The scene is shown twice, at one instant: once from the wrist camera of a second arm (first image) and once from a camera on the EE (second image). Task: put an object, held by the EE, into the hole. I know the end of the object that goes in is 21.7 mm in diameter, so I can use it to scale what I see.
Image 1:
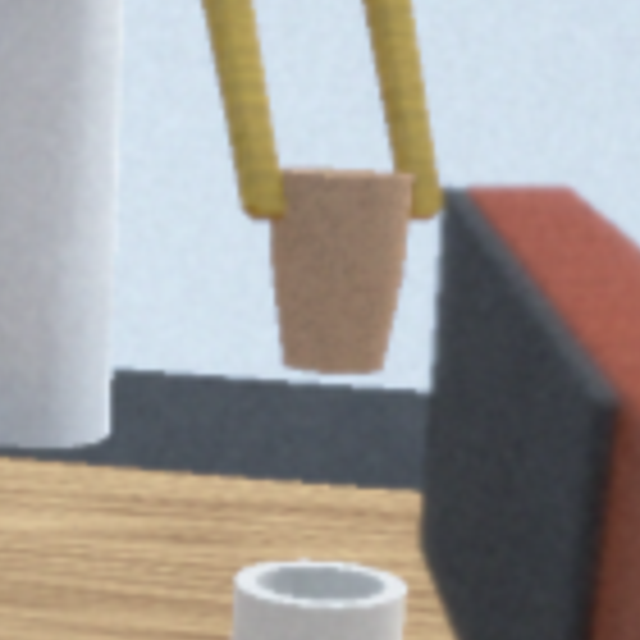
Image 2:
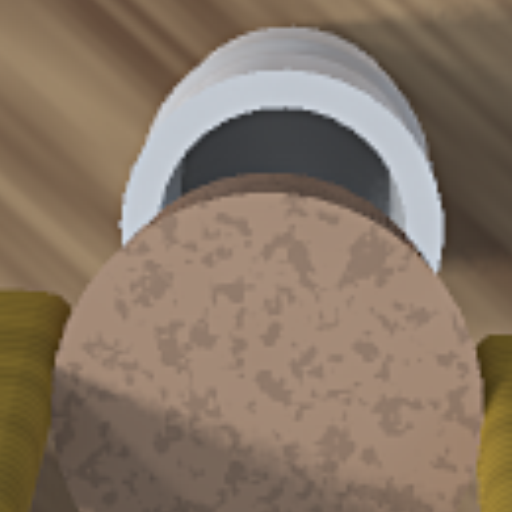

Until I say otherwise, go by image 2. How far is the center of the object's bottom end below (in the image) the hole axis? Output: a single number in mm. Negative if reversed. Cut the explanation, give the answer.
0.0
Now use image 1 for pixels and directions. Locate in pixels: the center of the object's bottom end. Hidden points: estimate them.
[332, 366]
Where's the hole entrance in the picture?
[320, 583]
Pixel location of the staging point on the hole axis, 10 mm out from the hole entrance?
[324, 524]
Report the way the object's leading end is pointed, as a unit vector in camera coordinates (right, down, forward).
[-0.03, 0.99, 0.12]
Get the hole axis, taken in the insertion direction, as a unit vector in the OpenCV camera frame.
[-0.03, 0.99, 0.12]
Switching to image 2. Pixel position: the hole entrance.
[281, 230]
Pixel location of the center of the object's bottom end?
[275, 302]
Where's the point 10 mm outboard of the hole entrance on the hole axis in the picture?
[280, 247]
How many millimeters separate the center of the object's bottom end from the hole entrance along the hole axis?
36.3 mm
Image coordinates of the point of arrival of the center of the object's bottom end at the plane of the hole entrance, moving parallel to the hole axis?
[281, 231]
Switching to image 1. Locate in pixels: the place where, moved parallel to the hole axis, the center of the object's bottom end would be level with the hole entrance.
[320, 583]
